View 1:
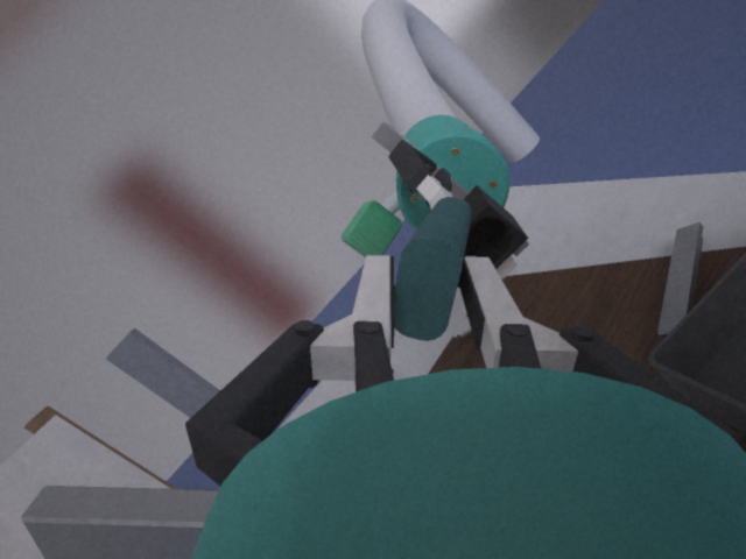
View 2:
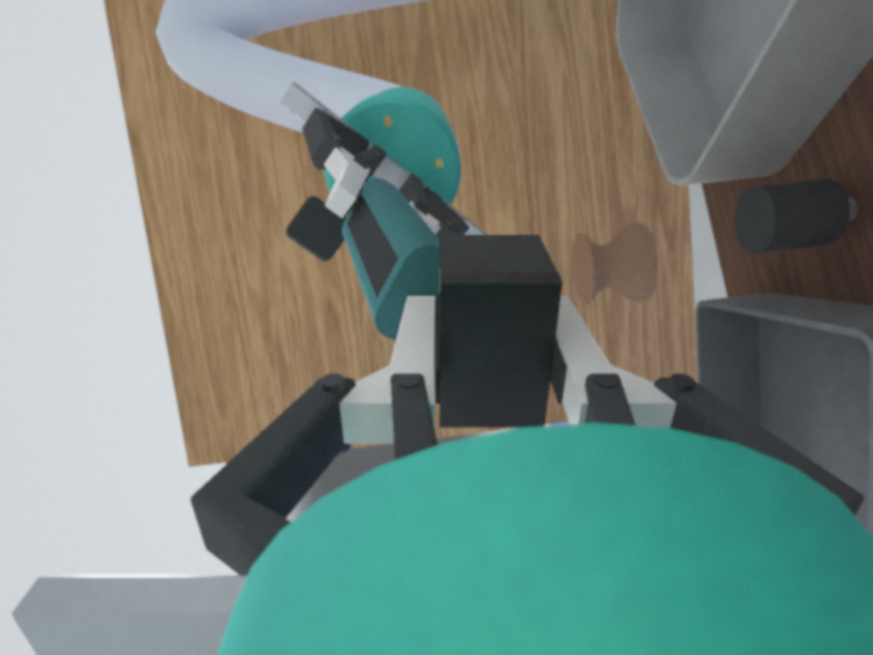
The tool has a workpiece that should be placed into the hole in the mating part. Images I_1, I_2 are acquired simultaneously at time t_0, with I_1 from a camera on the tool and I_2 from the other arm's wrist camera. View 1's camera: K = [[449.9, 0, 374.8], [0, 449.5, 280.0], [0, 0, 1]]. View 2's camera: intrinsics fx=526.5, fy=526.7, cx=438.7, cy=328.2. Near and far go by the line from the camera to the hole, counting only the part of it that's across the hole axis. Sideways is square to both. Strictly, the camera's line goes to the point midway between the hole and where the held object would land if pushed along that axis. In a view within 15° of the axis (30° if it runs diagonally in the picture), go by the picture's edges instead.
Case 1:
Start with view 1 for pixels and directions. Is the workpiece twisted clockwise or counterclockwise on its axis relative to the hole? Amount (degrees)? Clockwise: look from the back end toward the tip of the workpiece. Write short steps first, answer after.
Across its tip, its midline runs from (429, 227) to (467, 234)
Matched to the hole, that would run from (434, 218) to (462, 243)
So it's rolled about 30° counterclockwise
Final answer: counterclockwise, 30°
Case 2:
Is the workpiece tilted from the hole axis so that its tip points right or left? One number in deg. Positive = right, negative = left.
7
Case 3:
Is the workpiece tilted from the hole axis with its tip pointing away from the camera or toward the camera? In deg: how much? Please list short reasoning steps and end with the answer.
Tip at (448, 231)
50 mm back along its center line: (437, 259)
If it were straight, that would be at (464, 282)
The difference has a component of 29.1 px toward the camera
At about 2.46 px/mm, that's 29.1 / 2.46 = 11.8 mm
Its back end leans asin(11.8 / 50) = 14° that way, so its tip points away from the camera
Final answer: away, 14°
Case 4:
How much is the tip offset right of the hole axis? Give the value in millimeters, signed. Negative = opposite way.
-9.4
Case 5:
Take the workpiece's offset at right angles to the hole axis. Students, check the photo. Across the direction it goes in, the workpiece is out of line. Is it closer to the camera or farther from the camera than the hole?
Closer
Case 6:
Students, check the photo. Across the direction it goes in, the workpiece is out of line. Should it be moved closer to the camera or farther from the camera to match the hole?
Farther
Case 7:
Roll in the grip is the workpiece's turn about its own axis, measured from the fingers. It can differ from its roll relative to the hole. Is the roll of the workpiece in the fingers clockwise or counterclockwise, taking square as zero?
clockwise
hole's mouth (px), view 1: (478, 252)
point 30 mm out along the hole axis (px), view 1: (491, 281)
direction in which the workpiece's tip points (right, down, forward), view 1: [0.23, -0.30, 0.92]
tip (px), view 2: (416, 296)
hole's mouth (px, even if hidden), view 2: (486, 302)
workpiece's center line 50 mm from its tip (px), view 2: (385, 240)
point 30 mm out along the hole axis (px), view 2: (479, 263)
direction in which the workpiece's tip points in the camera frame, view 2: [0.27, 0.46, -0.84]
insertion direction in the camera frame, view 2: [0.00, 0.48, -0.88]
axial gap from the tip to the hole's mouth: 3.5 mm
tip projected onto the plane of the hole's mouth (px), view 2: (416, 301)
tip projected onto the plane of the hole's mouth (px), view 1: (447, 228)
